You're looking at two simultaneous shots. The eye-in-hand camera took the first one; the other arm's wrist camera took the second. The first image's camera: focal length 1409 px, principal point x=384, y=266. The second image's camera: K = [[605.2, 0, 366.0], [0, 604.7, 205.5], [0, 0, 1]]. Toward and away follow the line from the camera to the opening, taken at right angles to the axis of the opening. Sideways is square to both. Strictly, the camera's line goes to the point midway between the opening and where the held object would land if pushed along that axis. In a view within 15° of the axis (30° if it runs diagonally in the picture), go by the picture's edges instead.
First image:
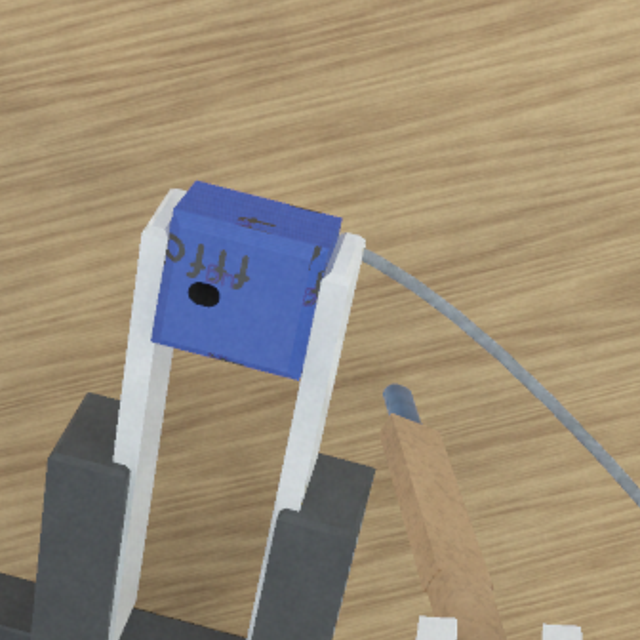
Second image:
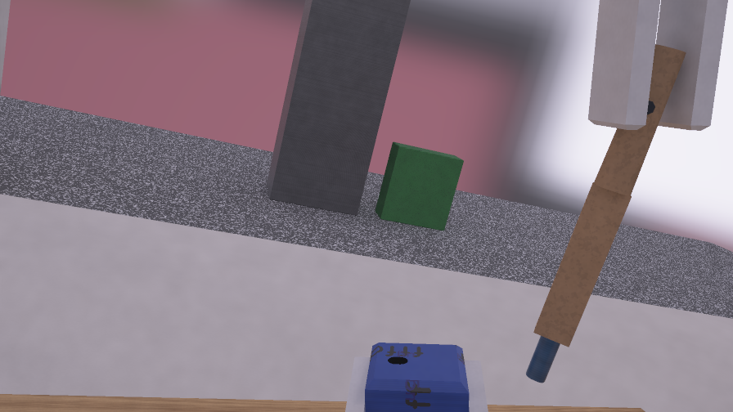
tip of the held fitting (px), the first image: x=397, y=394
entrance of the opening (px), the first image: x=204, y=294
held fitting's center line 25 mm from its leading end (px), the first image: x=425, y=483
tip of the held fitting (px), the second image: x=535, y=377
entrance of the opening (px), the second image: x=397, y=360
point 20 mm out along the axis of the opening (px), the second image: x=398, y=288
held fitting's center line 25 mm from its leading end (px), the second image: x=572, y=285
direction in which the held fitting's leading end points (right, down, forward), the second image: [-0.28, 0.93, 0.25]
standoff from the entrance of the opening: 0.0008 m
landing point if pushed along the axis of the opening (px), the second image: x=534, y=380
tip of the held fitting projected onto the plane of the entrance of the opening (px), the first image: x=397, y=391
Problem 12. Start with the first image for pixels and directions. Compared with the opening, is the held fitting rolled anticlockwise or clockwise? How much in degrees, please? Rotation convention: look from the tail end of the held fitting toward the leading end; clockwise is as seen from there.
16.2 degrees clockwise
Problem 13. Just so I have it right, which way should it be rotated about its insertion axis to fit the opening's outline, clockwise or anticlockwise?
Anticlockwise
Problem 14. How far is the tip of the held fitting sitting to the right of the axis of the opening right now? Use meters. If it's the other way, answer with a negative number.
0.0344
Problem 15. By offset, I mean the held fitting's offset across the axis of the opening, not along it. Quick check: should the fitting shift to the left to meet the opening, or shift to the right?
It should shift to the left.
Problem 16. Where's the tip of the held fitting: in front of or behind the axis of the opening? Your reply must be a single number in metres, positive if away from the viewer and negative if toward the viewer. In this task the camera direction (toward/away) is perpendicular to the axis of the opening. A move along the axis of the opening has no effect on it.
0.0020
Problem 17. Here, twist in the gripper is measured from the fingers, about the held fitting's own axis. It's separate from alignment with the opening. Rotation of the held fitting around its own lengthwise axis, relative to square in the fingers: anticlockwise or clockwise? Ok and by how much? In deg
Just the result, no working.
29.1 degrees clockwise
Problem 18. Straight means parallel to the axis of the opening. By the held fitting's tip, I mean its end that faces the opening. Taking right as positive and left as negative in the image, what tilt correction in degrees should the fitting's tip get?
16.7°
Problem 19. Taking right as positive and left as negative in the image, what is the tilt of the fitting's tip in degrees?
-16.7°
